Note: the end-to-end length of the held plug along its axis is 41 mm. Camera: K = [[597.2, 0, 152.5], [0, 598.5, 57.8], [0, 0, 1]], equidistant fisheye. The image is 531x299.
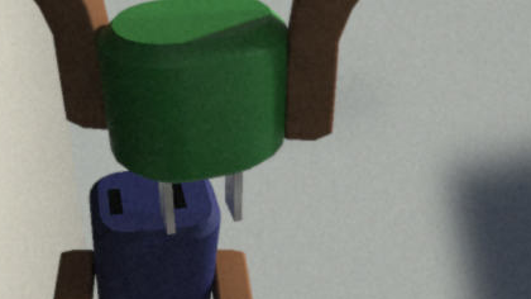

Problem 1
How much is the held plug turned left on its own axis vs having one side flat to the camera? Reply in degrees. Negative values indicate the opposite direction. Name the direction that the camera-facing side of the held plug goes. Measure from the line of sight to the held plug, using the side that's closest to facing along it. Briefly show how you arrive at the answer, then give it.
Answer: Across its leading end, its midline runs from (164,225) to (237,211)
Square to the camera, that would run from (163,220) to (238,216)
So it's rolled about 12° right
Answer: -12
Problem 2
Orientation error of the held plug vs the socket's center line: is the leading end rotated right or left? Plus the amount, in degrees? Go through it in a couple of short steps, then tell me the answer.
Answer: Leading end at (201,218)
30 mm back along its center line: (195,77)
If it were straight, that would be at (211,85)
The difference has a component of 16.5 px left
At about 6.21 px/mm, that's 16.5 / 6.21 = 2.7 mm
Its back end leans asin(2.7 / 30) = 5° that way, so its leading end points right
Answer: right, 5 degrees
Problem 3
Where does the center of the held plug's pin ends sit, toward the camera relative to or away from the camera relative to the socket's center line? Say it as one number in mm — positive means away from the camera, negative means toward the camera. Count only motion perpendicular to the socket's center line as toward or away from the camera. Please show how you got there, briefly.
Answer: Leading end at (201,218), socket at (146,198)
Gap along the axis ≈ 2.7 mm
Pushed straight in, it lands at (200,228)
Its miss has a component of 27.3 px toward the camera
Scale that way ≈ 3.6 px/mm
Offset = 27.3 / 3.6 = 7.6 mm
Answer: -7.6
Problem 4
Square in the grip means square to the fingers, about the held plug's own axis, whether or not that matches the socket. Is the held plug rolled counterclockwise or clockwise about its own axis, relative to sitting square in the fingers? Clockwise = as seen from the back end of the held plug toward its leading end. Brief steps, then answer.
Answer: Across its leading end, its midline runs from (164,225) to (237,211)
Square in the fingers, that would run from (164,215) to (238,221)
So it's rolled about 23° counterclockwise
Answer: counterclockwise
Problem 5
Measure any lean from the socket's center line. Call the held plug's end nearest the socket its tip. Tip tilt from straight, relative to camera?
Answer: 5° toward the camera.
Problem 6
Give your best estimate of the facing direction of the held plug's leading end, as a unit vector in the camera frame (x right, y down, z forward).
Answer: [0.08, 0.90, 0.43]
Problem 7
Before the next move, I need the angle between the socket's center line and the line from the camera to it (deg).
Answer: 46 degrees
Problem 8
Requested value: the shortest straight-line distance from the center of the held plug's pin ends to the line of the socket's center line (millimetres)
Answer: 13.2 mm
